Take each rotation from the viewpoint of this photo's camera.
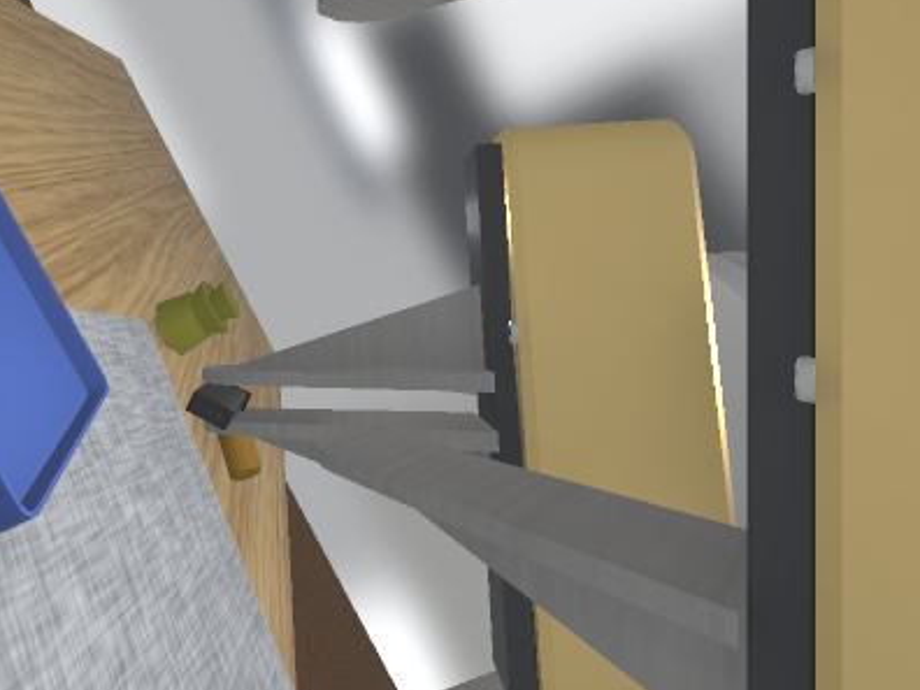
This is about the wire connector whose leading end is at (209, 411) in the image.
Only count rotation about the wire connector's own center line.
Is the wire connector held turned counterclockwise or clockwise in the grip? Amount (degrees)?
26 degrees clockwise

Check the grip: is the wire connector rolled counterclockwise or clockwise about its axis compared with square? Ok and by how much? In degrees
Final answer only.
26 degrees clockwise
